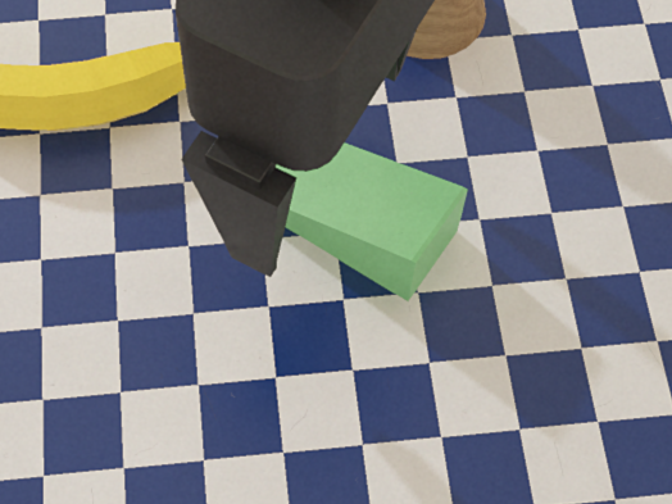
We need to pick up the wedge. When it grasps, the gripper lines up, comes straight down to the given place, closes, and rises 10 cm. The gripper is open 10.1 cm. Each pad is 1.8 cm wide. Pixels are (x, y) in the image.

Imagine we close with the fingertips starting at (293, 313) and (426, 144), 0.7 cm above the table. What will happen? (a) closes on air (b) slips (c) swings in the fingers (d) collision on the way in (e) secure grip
e
